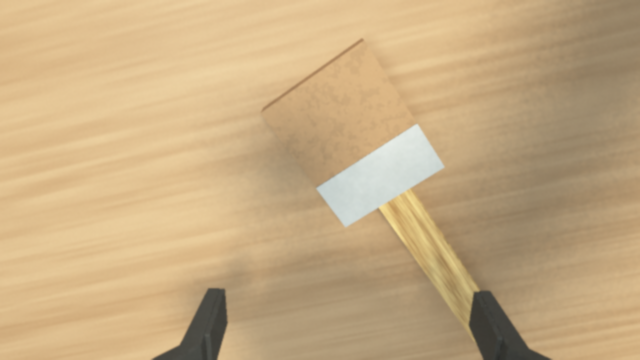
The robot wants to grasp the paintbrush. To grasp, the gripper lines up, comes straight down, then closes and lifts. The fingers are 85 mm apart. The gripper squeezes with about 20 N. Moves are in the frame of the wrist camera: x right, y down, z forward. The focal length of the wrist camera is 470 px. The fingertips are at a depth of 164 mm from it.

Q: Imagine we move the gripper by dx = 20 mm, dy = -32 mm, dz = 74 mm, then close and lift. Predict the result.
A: It's held firmly, and lifts cleanly.

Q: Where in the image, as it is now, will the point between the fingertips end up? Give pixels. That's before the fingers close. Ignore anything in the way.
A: [378, 203]

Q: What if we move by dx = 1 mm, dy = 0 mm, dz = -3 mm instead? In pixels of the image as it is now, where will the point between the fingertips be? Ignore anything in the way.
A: [351, 309]

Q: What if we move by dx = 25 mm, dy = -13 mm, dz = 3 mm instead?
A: [419, 267]
